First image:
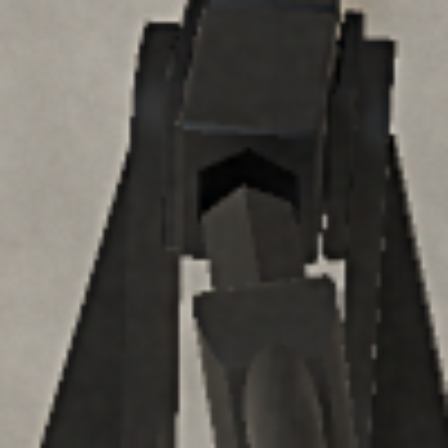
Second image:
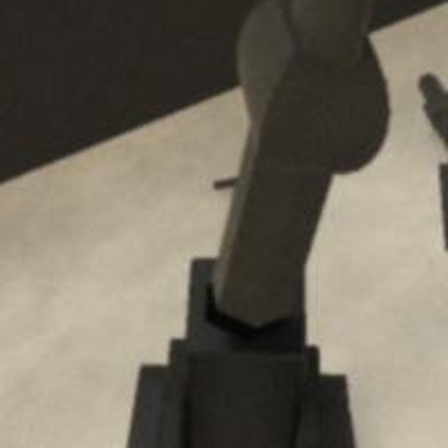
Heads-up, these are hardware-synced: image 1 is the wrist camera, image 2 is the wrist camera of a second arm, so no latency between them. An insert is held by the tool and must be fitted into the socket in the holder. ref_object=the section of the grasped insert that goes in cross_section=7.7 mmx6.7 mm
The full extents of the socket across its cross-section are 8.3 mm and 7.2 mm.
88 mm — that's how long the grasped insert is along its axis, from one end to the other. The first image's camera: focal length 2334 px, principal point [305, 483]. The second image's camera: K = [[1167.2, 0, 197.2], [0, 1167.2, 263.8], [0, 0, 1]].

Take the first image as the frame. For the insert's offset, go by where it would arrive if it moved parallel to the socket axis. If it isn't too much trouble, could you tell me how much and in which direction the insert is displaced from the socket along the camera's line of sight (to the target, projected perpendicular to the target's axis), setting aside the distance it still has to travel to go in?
1.2 mm away from the camera
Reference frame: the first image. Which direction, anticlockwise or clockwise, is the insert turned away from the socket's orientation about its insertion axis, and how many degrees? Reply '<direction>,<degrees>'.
anticlockwise,8
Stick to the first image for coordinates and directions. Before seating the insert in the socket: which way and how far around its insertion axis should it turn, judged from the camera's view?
clockwise 8°
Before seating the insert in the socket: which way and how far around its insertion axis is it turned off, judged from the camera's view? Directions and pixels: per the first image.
counterclockwise 8°
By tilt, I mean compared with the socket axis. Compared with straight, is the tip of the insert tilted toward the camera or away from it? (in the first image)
The tip is tilted 8° away from the camera.
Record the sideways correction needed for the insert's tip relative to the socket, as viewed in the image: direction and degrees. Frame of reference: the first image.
Right, 9°
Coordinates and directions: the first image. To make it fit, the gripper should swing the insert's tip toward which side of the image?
Right
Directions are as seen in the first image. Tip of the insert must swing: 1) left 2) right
2
